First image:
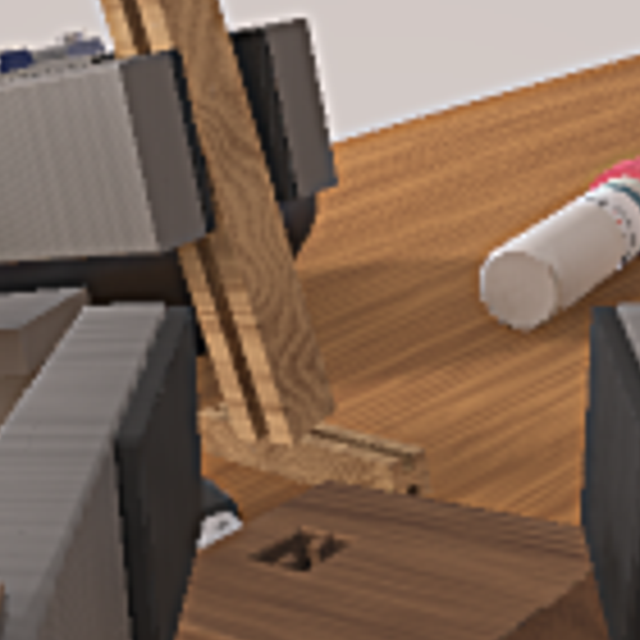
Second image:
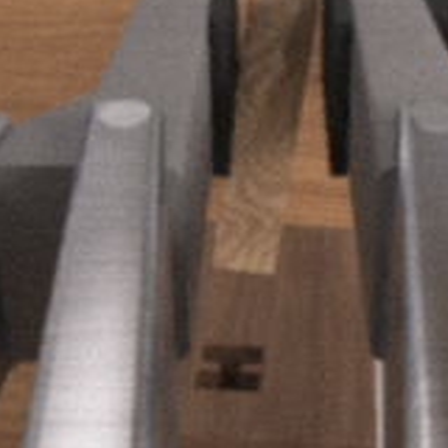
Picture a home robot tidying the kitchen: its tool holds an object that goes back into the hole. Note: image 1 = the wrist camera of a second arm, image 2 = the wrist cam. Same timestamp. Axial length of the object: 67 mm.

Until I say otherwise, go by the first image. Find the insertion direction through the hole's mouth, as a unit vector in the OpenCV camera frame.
[0.15, 0.93, 0.35]
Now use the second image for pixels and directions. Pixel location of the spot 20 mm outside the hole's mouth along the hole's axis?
[227, 265]
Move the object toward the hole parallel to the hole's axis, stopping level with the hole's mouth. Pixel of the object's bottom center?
[245, 349]
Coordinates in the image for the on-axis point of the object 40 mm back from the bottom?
[279, 27]
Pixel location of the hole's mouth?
[229, 364]
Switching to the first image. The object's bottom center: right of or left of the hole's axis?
Right
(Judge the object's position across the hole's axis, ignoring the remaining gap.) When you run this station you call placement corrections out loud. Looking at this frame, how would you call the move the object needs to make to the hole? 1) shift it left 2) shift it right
1
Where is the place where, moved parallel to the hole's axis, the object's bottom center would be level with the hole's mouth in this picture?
[312, 559]
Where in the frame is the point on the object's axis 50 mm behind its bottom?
[178, 63]
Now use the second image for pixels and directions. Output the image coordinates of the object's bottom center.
[243, 251]
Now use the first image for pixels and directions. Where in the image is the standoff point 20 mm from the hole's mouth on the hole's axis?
[277, 414]
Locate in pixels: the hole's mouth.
[302, 548]
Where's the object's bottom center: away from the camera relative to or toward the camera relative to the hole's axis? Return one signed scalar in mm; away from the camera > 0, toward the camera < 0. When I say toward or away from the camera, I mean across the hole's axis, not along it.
-4.4
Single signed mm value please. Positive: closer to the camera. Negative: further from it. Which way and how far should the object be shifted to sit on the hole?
-4.4
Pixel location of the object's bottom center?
[287, 424]
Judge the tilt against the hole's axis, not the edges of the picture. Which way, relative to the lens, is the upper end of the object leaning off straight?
Toward the lens
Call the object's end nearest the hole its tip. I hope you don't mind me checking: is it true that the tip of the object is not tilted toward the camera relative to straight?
Yes
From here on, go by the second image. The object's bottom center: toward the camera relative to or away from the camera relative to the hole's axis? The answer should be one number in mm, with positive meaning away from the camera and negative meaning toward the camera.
3.6
